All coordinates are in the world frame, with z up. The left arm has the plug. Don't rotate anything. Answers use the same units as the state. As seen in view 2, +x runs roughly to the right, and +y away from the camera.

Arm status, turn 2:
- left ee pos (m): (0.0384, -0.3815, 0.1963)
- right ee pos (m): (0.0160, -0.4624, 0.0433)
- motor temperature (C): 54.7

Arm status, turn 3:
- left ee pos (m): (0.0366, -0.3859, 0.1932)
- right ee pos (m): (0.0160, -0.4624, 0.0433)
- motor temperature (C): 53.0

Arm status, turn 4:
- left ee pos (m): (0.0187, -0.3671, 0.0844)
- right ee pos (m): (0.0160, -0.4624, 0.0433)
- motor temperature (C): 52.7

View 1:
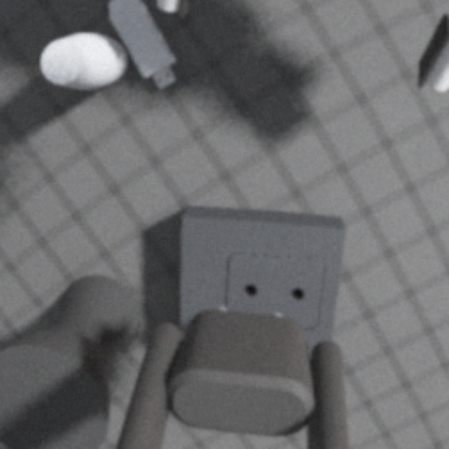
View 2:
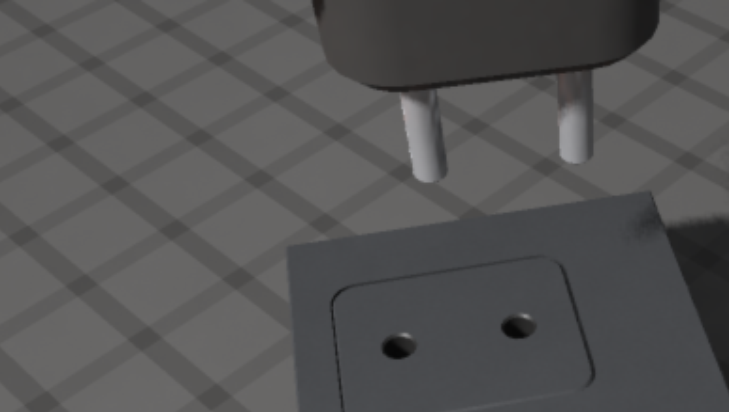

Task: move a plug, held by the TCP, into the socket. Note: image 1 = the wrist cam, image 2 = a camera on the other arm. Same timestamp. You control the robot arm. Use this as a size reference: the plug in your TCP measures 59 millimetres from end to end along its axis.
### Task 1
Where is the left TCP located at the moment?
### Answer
(0.0187, -0.3671, 0.0844)

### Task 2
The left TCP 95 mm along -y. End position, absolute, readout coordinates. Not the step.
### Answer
(0.0187, -0.4621, 0.0844)

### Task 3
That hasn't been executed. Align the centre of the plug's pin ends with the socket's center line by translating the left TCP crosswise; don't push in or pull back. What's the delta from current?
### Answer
(-0.0092, 0.0041, 0.0000)

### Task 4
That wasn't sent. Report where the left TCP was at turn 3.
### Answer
(0.0366, -0.3859, 0.1932)

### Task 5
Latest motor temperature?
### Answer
52.7 C
